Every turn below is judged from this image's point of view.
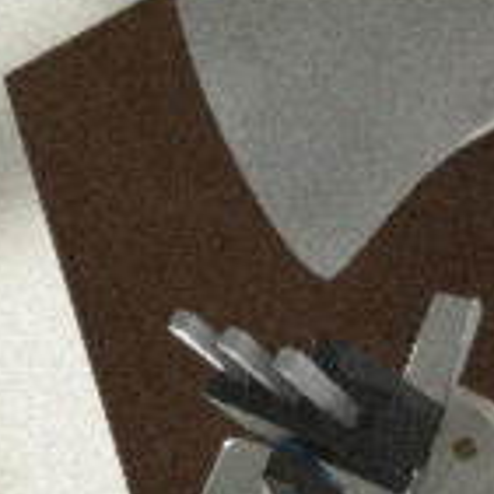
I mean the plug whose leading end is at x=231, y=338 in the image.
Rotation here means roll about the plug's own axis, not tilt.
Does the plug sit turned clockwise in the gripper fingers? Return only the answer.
yes
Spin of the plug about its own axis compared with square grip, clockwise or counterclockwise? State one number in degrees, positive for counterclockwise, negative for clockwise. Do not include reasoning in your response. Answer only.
-9
